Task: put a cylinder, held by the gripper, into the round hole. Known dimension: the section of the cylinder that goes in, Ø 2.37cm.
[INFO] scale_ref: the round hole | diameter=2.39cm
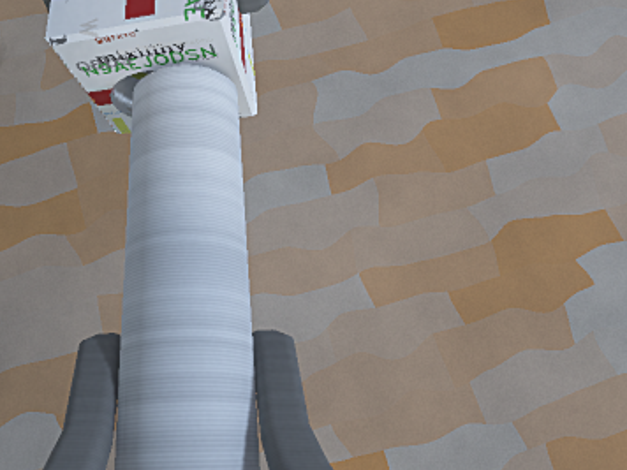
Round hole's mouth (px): (160, 98)
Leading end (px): (185, 90)
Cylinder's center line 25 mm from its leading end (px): (185, 192)
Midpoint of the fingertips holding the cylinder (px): (187, 341)
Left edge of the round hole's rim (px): (110, 97)
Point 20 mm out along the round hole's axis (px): (158, 174)
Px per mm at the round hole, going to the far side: 2.2
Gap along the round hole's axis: 2 mm
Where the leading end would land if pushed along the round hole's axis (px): (185, 81)

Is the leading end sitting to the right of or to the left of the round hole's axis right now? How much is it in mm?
6 mm right

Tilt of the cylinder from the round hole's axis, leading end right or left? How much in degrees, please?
0°

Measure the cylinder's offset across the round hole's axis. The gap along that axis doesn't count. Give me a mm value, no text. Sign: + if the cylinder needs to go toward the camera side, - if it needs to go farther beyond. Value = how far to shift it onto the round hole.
-7

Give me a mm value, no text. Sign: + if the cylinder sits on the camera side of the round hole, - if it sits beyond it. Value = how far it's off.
7
